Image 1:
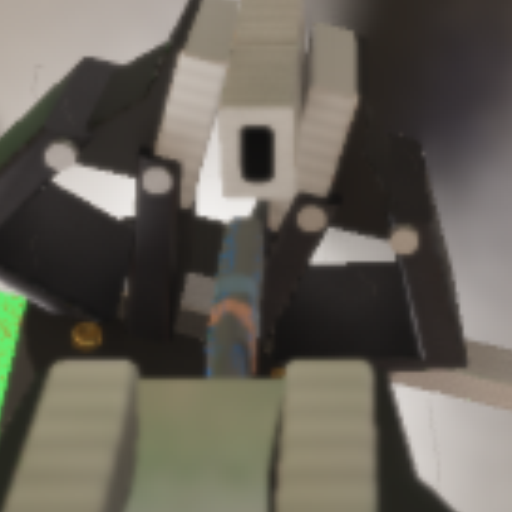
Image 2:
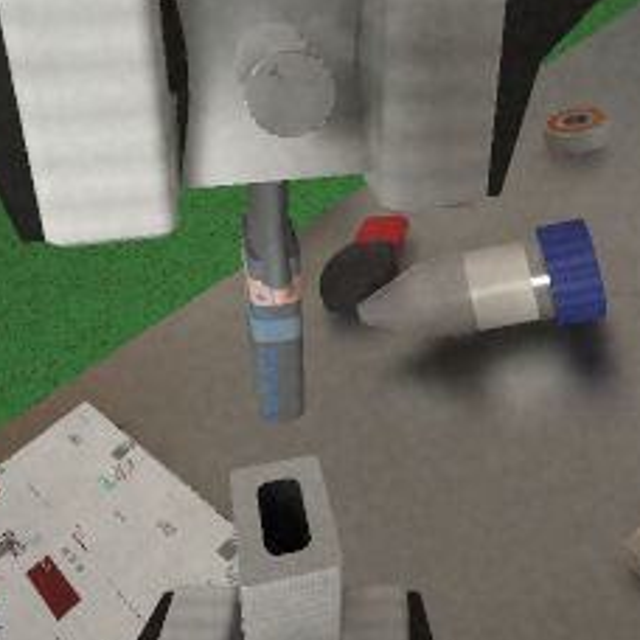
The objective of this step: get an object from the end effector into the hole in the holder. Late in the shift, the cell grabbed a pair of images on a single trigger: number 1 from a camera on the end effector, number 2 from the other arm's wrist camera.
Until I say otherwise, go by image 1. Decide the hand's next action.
It's lined up and straight, so push it straight in.
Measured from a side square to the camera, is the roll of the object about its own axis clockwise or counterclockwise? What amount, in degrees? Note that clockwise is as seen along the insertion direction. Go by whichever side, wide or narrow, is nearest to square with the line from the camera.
counterclockwise, 8°
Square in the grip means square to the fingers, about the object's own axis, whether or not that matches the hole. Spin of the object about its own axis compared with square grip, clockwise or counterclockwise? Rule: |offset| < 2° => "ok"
ok
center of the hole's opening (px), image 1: (257,154)
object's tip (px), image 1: (245,245)
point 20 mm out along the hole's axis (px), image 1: (242,265)
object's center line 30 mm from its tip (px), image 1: (212,493)
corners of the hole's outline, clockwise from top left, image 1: (238,124), (274,124), (275,183), (240,183)
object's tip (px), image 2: (277,391)
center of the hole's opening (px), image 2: (283,514)
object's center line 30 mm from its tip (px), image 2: (262,92)
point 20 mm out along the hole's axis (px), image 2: (275,365)
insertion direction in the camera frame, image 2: [-0.03, 0.90, 0.42]
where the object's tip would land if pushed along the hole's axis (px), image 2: (283,514)
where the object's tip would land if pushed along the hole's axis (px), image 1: (257,154)
